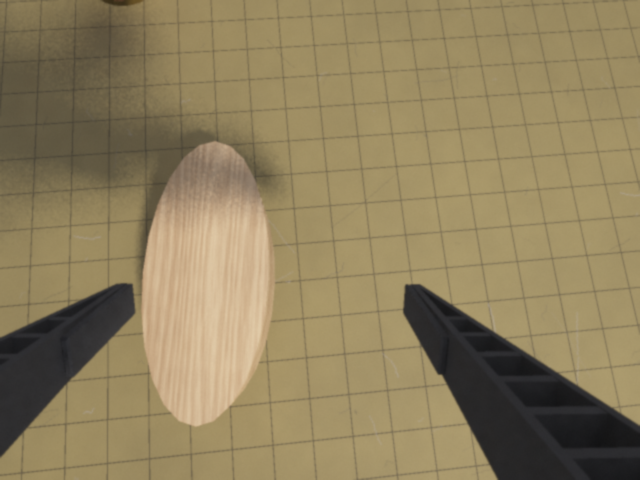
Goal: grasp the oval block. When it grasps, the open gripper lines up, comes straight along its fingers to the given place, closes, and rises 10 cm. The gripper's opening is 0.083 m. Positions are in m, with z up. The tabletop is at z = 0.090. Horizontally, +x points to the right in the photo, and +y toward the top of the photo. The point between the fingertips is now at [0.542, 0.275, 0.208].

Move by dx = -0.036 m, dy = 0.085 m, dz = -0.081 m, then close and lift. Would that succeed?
No.

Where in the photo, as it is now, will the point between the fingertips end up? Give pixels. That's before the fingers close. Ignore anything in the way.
[218, 147]

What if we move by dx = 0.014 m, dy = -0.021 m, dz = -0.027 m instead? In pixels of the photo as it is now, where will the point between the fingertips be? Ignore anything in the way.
[313, 358]

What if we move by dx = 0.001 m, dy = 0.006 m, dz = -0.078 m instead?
[285, 294]

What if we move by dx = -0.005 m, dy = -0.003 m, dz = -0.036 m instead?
[264, 309]

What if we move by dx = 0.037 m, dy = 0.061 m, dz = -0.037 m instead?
[366, 159]

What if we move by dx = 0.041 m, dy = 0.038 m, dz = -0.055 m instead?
[370, 222]

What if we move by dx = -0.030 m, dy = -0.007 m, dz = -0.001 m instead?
[172, 321]

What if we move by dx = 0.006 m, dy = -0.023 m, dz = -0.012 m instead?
[289, 370]

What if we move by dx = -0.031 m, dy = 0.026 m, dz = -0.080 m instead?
[224, 255]
